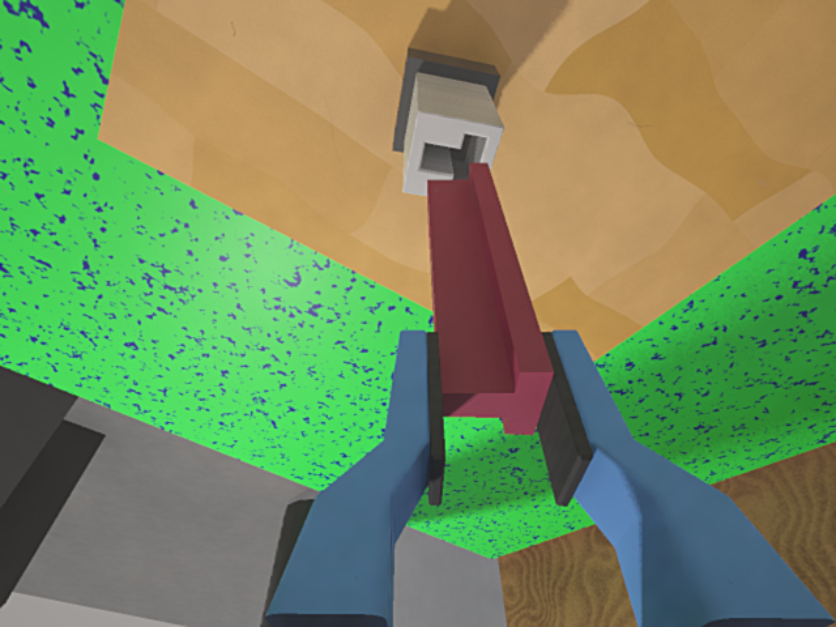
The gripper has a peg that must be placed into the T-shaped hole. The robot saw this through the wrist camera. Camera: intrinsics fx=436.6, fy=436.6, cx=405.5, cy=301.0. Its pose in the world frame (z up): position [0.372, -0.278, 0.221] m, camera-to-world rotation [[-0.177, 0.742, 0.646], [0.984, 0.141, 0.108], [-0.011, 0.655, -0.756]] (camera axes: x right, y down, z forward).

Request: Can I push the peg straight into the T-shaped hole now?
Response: Not yet. Roll the peg 11 deg clockwise, as seen from its tail end. Then slide it straight in.

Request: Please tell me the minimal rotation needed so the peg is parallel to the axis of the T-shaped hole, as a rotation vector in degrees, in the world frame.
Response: [0, 0, 0]

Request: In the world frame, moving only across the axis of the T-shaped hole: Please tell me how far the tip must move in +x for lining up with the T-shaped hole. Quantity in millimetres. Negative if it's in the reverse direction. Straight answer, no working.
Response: 0.3

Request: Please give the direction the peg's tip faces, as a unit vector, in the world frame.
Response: [0.00, 0.00, -1.00]

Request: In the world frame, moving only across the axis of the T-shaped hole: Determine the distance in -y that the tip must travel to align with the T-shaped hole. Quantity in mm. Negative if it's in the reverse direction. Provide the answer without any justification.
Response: -0.1
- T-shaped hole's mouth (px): (450, 161)
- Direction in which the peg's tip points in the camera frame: [0.01, -0.65, 0.76]
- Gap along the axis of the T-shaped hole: 23.2 mm
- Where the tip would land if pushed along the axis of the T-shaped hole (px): (451, 160)
